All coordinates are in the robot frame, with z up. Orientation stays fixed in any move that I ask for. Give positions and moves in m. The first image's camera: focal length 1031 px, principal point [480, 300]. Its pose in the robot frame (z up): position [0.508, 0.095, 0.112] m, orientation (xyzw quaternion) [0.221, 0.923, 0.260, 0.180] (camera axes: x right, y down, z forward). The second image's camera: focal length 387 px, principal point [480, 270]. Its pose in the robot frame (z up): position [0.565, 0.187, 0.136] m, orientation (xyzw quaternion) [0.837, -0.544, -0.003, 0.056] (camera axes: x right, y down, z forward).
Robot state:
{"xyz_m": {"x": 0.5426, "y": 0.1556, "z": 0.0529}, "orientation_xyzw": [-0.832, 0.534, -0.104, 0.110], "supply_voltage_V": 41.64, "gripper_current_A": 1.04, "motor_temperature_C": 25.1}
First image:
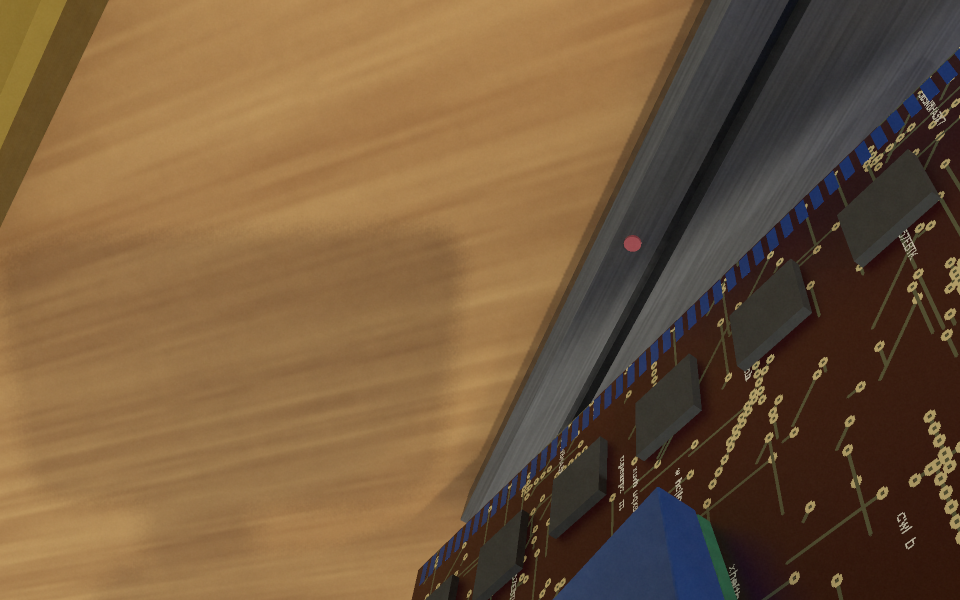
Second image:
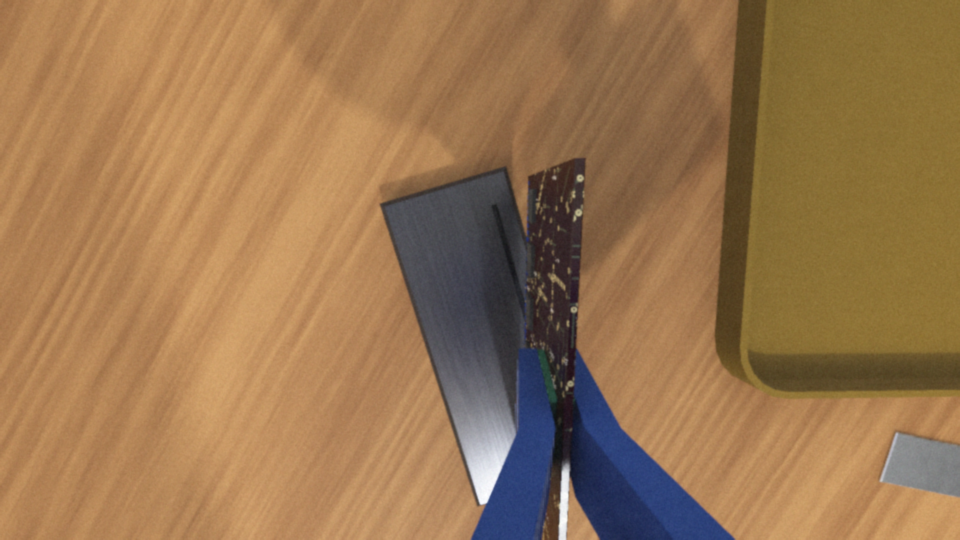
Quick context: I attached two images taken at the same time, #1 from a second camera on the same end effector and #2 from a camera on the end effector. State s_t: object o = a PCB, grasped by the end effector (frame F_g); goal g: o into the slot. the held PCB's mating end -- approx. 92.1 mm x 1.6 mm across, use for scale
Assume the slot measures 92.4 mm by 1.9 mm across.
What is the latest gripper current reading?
1.04 A
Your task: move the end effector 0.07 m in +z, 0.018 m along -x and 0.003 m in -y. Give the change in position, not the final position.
{"x": -0.0180, "y": -0.0030, "z": 0.0700}
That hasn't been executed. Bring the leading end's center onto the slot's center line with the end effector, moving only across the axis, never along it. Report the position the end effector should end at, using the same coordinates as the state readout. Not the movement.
{"x": 0.5391, "y": 0.1499, "z": 0.0529}
